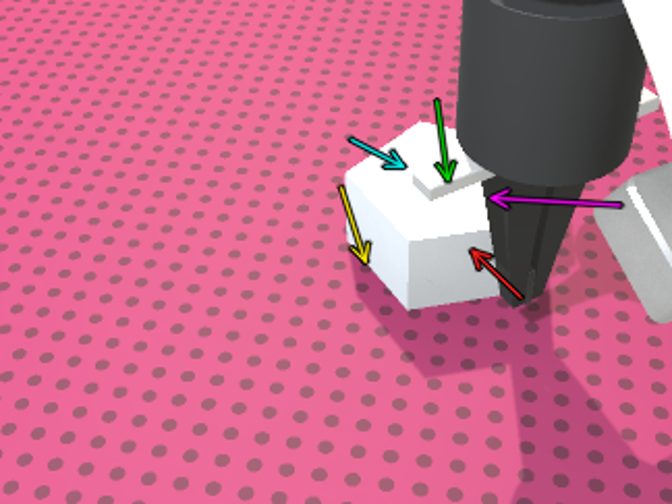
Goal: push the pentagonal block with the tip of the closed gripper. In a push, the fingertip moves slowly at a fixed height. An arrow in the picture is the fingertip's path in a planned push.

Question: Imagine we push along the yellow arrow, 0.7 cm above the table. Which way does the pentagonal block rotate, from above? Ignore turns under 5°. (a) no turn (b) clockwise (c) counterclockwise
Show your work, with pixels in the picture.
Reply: The push goes from (341, 187) to (365, 261).
In the picture, it goes mostly down.
The center of mass is at (444, 213). Projected to the push's height, it's at (443, 234).
The push's line passes left of the center of mass.
Pushing down, left of the center of mass, turns it counterclockwise.
Answer: c
